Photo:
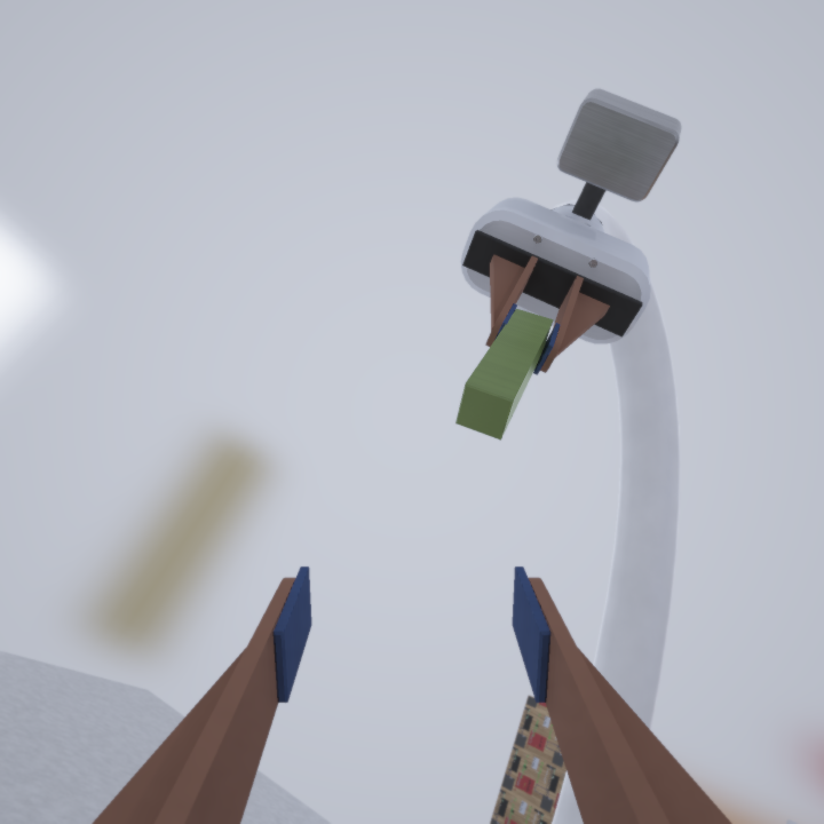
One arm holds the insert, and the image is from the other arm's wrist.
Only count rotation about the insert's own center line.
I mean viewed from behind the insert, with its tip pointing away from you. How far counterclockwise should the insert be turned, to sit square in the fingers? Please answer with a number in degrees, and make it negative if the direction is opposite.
9
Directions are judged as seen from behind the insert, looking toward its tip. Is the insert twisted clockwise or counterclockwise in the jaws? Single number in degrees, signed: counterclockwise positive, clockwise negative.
-9
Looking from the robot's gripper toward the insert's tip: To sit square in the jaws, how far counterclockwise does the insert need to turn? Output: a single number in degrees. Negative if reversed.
9
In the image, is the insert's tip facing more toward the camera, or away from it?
toward
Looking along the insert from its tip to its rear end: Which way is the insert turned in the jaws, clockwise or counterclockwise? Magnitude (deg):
counterclockwise, 9°
